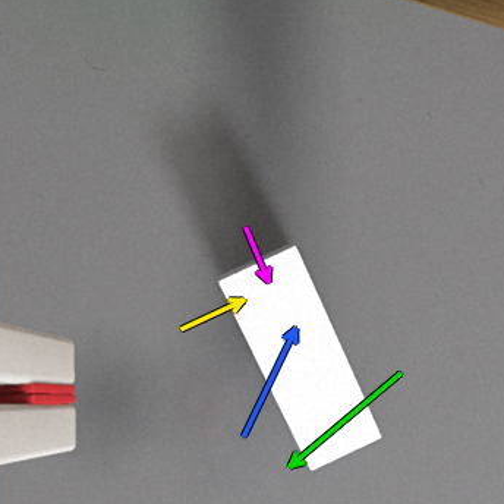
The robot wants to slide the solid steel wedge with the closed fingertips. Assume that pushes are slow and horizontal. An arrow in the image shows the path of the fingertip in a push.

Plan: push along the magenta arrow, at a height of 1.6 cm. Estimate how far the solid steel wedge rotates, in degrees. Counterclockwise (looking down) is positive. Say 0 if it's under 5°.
0
